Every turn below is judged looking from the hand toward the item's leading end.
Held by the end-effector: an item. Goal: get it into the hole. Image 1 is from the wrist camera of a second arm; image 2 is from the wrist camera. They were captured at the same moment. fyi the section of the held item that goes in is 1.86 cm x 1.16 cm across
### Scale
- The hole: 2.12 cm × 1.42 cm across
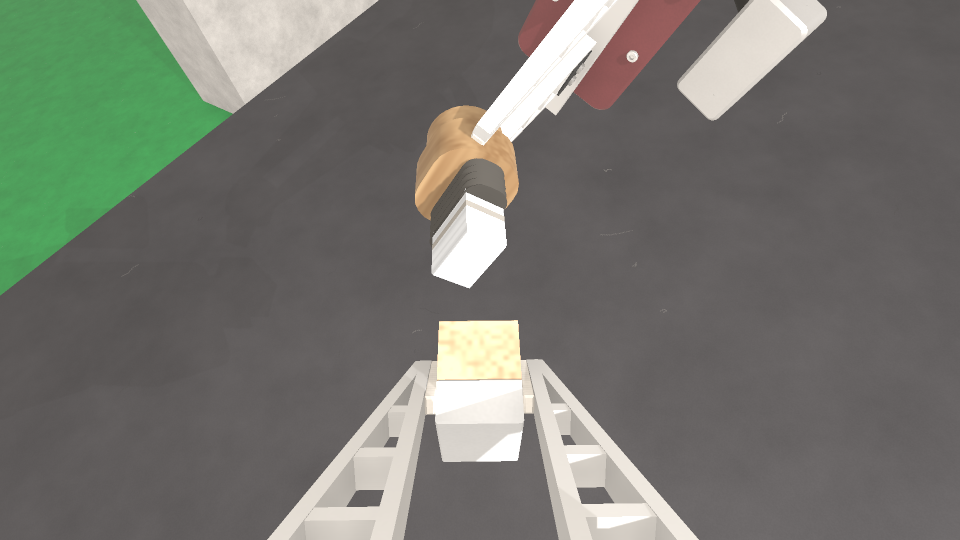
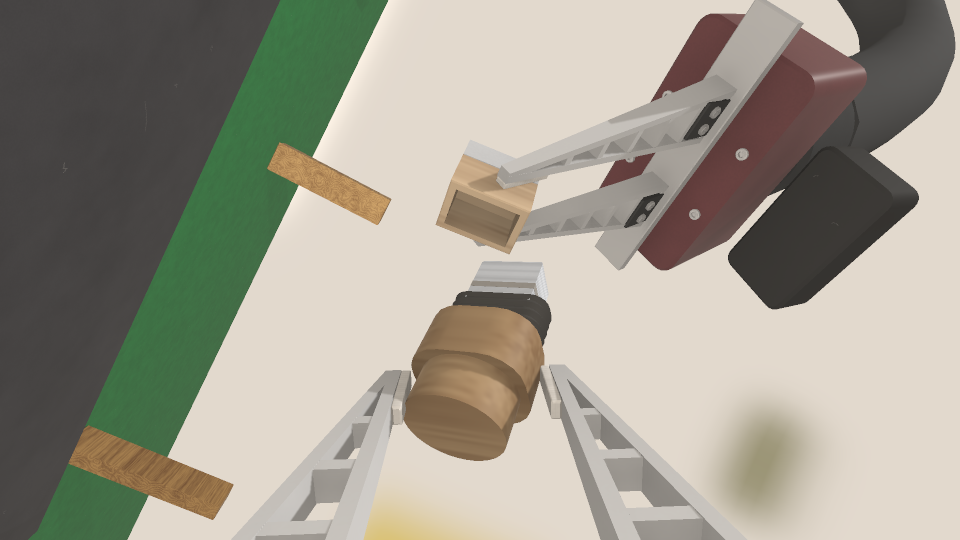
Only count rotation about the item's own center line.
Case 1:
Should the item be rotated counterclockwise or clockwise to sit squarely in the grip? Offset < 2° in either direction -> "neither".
clockwise
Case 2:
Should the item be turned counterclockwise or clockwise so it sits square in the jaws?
clockwise
